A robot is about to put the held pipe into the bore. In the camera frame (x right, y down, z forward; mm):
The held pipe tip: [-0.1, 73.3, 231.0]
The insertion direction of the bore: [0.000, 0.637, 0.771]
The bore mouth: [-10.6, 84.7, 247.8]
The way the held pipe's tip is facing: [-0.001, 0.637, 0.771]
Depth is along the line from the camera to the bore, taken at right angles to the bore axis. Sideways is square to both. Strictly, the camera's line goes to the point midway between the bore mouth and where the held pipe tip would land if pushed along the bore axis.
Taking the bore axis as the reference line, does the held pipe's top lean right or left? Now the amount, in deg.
0 degrees
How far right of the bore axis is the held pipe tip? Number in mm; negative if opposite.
10.4
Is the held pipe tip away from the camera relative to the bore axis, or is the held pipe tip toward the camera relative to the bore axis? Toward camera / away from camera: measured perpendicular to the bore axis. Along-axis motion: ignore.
Toward
